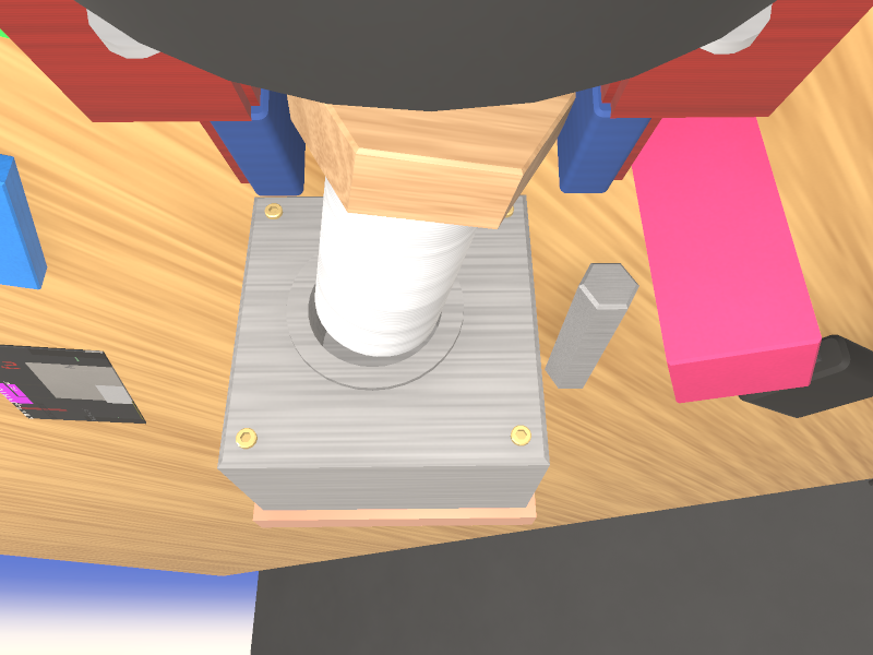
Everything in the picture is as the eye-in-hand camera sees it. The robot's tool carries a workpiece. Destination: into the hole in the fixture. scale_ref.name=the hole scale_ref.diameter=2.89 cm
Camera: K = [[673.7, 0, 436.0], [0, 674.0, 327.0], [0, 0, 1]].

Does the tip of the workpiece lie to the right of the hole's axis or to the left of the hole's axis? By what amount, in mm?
0.4 mm right
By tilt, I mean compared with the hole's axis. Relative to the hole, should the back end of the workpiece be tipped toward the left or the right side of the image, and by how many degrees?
Toward the left side, 12 degrees
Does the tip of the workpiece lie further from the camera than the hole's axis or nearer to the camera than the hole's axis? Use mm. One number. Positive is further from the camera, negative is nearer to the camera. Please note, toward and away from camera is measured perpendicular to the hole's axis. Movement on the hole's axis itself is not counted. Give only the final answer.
-3.2
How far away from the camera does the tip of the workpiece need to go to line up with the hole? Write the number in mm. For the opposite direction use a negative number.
3.2
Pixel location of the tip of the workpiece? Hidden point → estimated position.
(377, 304)
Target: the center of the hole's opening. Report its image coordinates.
(375, 305)
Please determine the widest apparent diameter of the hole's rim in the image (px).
134
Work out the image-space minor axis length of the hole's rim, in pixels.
117
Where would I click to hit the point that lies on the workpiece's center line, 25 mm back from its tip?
(395, 234)
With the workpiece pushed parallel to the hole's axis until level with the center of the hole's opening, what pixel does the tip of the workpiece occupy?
(379, 317)
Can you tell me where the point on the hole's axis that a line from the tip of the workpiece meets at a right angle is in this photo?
(372, 291)
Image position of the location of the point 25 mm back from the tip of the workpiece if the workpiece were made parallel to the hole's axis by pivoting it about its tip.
(365, 234)
